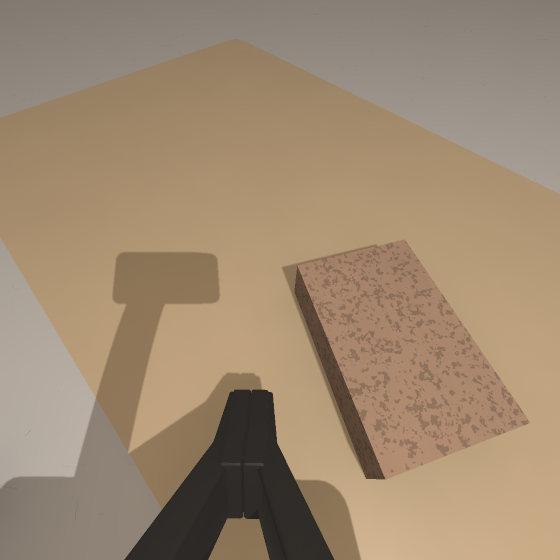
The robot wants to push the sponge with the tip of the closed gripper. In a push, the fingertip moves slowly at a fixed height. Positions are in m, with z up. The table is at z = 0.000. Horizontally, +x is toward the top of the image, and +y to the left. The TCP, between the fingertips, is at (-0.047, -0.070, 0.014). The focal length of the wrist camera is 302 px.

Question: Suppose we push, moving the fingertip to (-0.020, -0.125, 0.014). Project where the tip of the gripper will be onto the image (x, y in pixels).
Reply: (369, 352)

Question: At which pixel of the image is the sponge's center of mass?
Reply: (387, 343)

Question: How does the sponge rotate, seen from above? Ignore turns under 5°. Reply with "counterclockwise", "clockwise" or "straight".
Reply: straight
